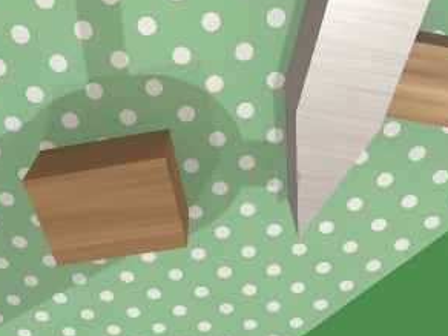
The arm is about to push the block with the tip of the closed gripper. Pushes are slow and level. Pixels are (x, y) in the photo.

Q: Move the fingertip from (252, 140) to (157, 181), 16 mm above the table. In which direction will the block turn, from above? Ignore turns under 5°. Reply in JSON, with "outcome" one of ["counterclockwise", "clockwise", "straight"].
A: {"outcome": "straight"}
